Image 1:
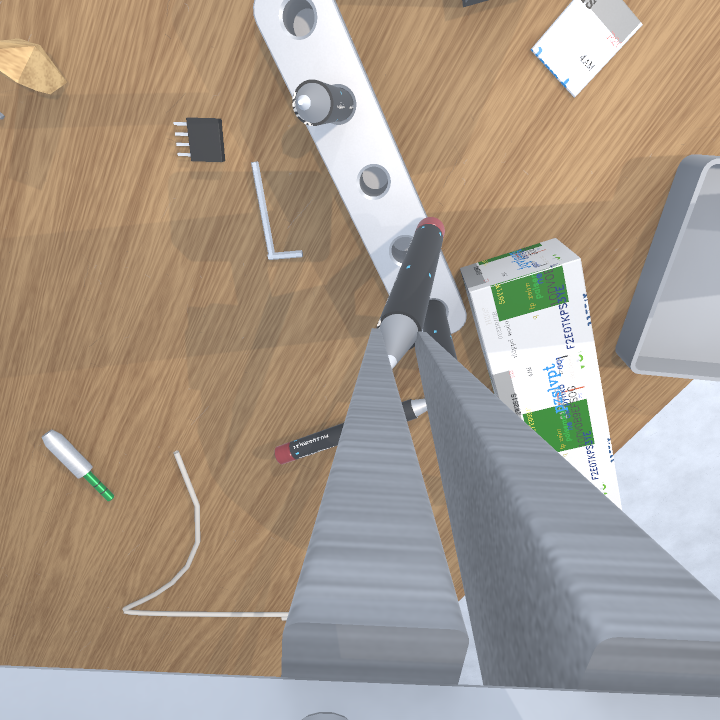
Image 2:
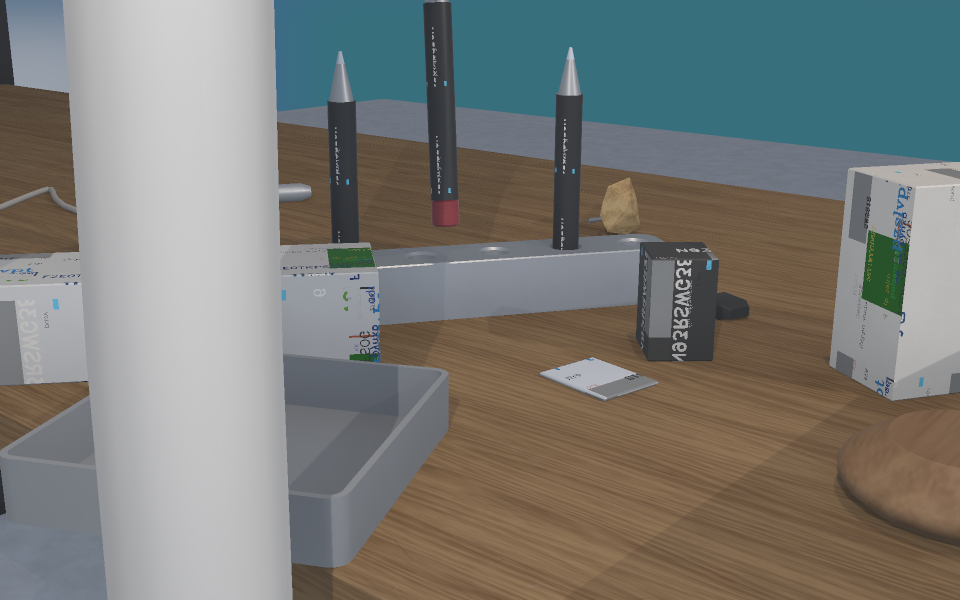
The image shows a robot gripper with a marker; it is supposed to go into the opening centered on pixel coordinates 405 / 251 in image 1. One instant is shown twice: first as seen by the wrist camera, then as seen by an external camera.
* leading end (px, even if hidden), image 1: [430, 230]
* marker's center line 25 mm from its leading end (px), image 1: [425, 246]
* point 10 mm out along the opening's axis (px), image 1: [405, 256]
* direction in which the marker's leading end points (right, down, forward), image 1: [0.22, -0.50, 0.84]
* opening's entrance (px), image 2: [421, 255]
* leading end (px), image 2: [445, 226]
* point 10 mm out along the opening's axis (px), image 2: [421, 236]
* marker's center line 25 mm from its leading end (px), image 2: [443, 174]
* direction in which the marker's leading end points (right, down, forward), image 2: [0.03, 0.99, 0.13]
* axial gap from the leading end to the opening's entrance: 18.3 mm
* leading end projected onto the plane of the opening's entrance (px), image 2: [445, 262]
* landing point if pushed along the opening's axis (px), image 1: [428, 222]
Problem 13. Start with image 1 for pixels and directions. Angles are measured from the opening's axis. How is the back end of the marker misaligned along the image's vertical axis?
Tilted down
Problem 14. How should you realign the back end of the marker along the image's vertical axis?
Tilt it up
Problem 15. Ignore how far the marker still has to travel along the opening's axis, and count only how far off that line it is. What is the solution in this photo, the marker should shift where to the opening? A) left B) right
A
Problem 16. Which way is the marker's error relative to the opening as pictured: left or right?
Right
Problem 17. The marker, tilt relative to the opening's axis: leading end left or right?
right
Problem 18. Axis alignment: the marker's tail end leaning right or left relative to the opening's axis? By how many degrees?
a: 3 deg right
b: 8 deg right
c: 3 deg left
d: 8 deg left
d
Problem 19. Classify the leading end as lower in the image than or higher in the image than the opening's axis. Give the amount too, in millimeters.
14.9 mm higher
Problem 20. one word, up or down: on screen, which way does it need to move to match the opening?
down
